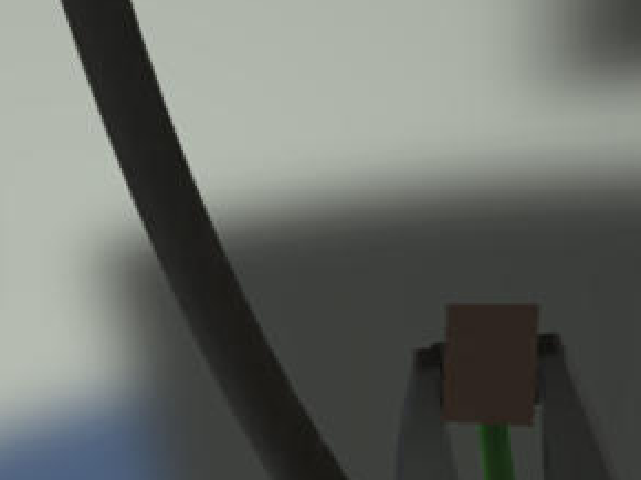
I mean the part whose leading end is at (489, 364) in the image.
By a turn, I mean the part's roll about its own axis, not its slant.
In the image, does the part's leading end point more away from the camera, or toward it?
toward
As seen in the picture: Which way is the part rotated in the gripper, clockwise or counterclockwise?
clockwise
